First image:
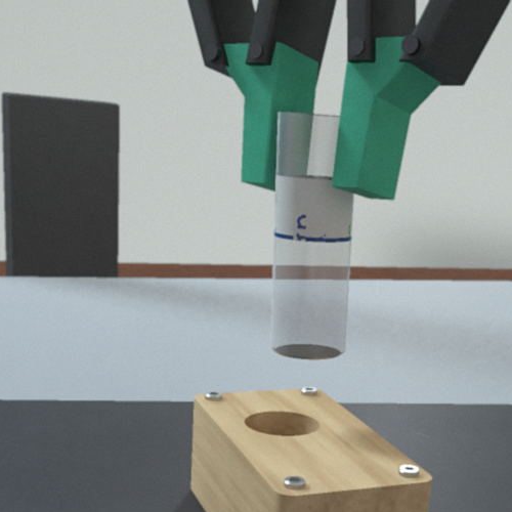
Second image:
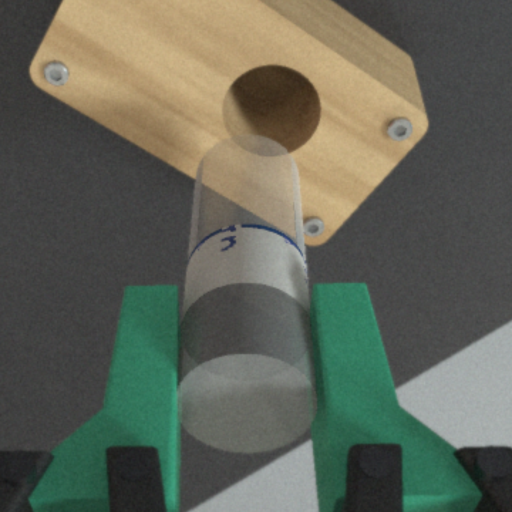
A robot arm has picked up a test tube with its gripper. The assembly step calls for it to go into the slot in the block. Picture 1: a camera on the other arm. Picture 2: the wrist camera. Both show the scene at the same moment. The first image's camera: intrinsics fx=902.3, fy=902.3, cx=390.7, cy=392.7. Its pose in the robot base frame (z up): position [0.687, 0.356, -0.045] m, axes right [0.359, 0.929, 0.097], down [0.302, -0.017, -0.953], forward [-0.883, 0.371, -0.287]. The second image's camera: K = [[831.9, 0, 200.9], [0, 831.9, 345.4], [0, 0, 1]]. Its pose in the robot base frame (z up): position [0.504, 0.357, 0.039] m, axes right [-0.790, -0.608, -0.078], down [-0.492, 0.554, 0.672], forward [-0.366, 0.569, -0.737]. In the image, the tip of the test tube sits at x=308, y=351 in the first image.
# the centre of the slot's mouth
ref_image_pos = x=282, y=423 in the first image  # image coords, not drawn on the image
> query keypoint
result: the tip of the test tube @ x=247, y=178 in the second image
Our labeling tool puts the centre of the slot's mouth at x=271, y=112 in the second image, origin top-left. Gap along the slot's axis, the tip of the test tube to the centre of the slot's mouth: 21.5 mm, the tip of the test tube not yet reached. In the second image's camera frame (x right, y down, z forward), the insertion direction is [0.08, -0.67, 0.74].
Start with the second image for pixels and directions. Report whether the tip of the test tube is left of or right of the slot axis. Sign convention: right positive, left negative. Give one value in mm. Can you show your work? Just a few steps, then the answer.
Leading end at x=247, y=178, slot at x=271, y=112
Gap along the axis ≈ 21.5 mm
Pushed straight in, it lands at x=250, y=128
Its miss has a component of 19.7 px left
Scale that way ≈ 4.55 px/mm
Offset = 19.7 / 4.55 = 4.3 mm
Answer: -4.3
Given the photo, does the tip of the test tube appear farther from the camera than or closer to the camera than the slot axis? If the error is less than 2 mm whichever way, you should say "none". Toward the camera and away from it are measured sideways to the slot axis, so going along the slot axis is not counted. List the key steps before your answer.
The second image: leading end at x=247, y=178, slot at x=271, y=112
The first image: leading end at x=308, y=351, slot at x=282, y=423
Let g be the gap along the axis, d the offset away from the second image's camera, and s the offset to the right in the second image
s ≈ -4.3 mm
In the second image it looks 13.0 mm out along the axis: 0.45 g + 0.89 d + 0.02 s = 13.0
In the first image it looks 20.5 mm out along the axis: 0.94 g + 0.26 d + 0.2 s = 20.5
Solving: g = 21.7 mm, d = 3.7 mm
Answer: farther
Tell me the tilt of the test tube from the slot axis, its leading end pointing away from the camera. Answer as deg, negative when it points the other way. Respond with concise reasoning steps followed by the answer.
Leading end at x=247, y=178
50 mm back along its center line: x=246, y=343
If it were straight, that would be at x=235, y=343
The difference has a component of 0.5 px closer to the camera
At about 4.68 px/mm, that's 0.5 / 4.68 = 0.1 mm
Its back end leans asin(0.1 / 50) = 0° that way
Answer: 0
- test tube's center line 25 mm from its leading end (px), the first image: x=311, y=262
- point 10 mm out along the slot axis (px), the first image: x=284, y=389
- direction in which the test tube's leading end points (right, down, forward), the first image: [-0.07, 0.96, 0.27]
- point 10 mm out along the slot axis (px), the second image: x=270, y=134
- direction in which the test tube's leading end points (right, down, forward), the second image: [0.04, -0.67, 0.74]
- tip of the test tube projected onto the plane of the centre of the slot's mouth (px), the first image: x=302, y=423
